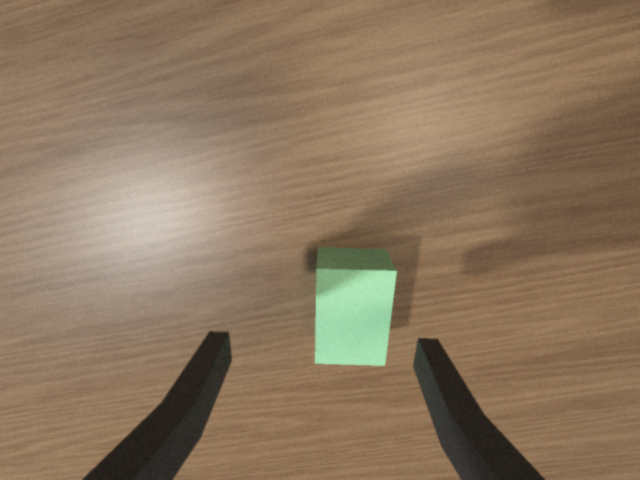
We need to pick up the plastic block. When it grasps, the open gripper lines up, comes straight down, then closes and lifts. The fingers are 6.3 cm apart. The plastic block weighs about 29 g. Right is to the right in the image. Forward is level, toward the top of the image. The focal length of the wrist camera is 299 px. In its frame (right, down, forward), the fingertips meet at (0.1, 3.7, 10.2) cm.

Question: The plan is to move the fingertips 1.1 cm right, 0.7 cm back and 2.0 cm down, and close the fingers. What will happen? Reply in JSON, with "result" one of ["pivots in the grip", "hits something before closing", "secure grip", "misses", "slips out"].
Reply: {"result": "misses"}

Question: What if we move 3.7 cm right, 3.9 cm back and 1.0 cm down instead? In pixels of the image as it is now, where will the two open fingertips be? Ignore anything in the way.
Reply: (336, 405) and (487, 410)
